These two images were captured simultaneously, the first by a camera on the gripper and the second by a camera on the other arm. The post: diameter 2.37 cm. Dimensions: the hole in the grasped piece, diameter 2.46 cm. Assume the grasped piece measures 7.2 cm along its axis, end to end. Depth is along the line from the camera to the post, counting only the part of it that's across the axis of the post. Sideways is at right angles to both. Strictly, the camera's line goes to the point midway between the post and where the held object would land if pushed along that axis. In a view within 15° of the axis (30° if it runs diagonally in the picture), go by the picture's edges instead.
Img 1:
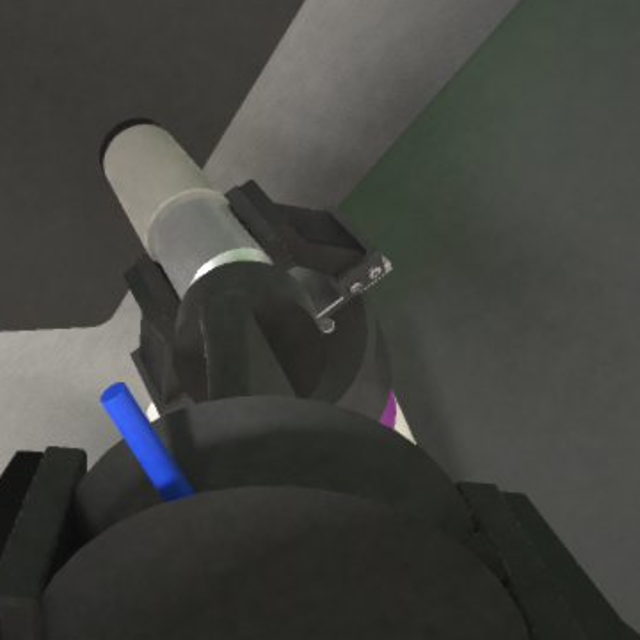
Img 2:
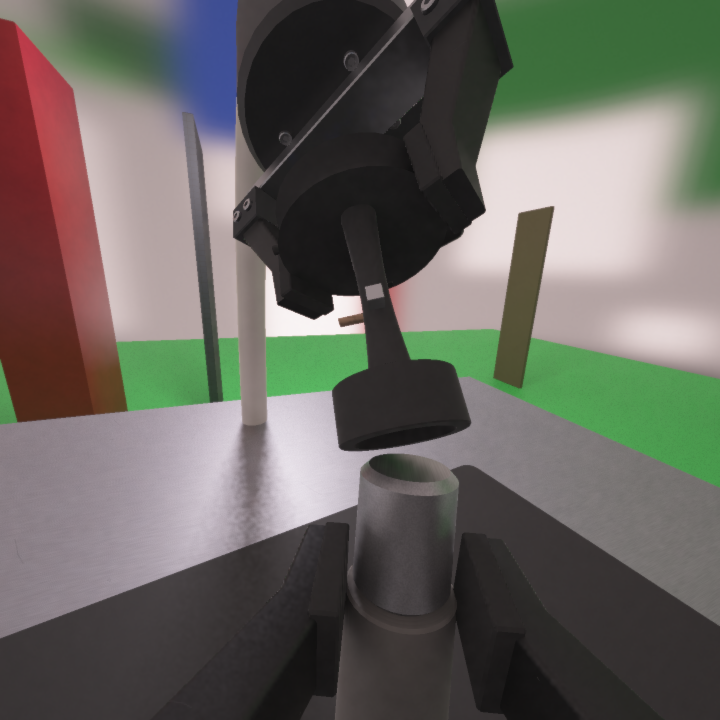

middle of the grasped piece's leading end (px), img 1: (246,323)
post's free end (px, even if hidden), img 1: (235,294)
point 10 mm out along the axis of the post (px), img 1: (254,322)
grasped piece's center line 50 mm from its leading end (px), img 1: (259,508)
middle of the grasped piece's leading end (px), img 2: (404,438)
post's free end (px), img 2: (409,466)
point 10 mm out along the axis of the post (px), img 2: (412,425)
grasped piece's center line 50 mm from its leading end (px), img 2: (369,271)
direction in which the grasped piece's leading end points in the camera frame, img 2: [0.16, 0.91, -0.39]
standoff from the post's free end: 7 mm
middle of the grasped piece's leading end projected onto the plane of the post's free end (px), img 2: (402,467)
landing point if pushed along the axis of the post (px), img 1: (233,303)
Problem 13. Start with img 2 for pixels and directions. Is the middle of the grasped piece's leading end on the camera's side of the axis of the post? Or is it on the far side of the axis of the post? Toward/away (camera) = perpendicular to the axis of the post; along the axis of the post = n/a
camera's side
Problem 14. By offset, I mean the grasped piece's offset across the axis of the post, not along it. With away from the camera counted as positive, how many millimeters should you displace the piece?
2 mm
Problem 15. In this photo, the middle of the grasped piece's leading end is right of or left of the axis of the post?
left
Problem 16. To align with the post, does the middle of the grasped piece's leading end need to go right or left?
right
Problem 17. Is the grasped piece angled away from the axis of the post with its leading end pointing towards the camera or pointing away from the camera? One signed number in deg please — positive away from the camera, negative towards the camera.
-21
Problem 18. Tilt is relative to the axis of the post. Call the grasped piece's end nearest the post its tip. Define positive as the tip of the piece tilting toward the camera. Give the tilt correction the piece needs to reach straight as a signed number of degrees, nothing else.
-21
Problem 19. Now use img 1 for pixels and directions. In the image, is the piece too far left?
Yes
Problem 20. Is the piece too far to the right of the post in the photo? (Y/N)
N
